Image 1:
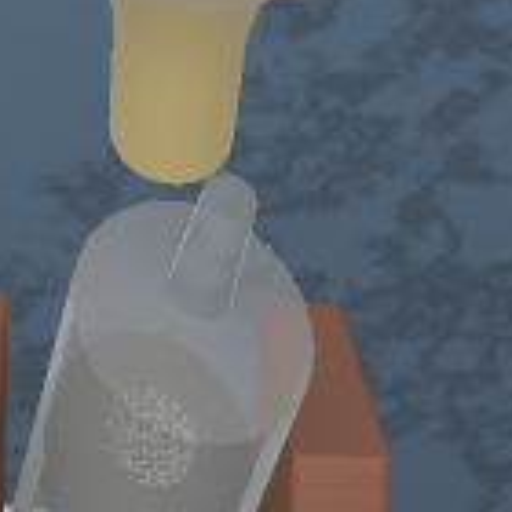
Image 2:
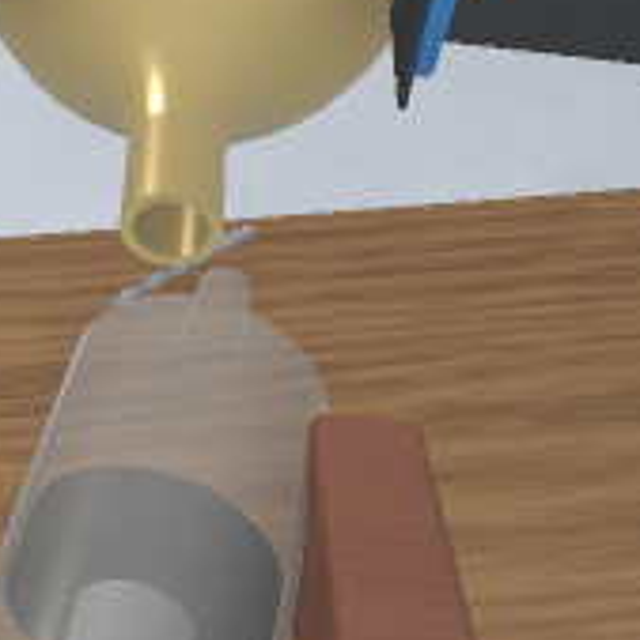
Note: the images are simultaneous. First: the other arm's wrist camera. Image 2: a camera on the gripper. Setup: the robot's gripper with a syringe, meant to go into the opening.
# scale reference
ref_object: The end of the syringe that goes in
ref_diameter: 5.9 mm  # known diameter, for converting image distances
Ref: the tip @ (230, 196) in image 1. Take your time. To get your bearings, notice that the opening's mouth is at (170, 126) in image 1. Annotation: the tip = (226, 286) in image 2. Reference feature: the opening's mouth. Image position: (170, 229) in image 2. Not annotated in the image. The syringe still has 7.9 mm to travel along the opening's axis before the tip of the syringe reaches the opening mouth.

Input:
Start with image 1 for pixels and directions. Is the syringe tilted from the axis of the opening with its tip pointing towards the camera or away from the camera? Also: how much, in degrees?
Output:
away, 6 deg
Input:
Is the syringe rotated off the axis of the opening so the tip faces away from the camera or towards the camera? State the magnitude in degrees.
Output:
away, 6 deg
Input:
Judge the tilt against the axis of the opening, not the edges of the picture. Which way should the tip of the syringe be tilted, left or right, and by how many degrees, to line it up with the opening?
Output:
Left, 8 degrees
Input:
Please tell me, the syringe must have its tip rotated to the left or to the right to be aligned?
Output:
To the left.
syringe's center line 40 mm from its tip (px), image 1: (137, 474)
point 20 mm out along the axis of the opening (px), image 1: (157, 273)
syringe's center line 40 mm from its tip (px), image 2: (132, 626)
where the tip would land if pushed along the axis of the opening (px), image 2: (227, 229)
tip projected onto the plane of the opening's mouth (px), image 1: (238, 135)
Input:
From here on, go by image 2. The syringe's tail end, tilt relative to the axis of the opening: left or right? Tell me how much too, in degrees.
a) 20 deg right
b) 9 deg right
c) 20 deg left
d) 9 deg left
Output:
d
